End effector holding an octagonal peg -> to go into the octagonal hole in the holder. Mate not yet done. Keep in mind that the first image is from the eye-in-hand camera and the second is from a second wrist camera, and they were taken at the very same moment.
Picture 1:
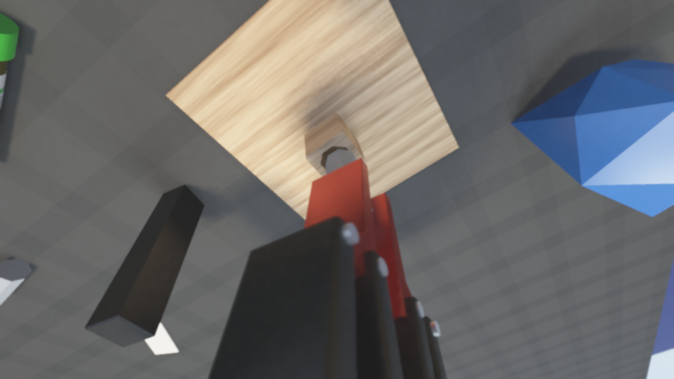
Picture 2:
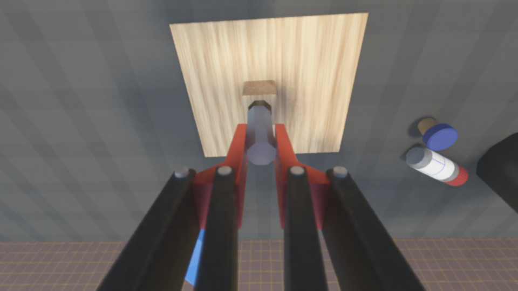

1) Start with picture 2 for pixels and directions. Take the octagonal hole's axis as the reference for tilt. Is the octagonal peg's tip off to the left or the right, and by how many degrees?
The left, 3°
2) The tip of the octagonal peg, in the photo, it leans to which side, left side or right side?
left
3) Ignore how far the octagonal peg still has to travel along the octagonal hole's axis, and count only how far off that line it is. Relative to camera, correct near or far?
Near
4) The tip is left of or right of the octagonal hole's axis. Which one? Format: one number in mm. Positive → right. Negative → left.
-0.7
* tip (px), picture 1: (341, 163)
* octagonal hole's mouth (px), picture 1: (336, 160)
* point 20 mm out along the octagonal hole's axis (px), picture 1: (341, 183)
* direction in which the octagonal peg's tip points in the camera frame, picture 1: [-0.10, -0.57, 0.81]
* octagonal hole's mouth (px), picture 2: (259, 110)
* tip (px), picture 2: (258, 116)
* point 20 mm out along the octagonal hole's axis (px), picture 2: (259, 127)
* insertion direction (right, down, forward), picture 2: [0.00, -0.62, 0.78]
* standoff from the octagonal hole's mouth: 3.5 mm
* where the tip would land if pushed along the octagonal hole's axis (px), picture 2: (258, 113)
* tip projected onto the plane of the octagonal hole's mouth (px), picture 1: (340, 159)
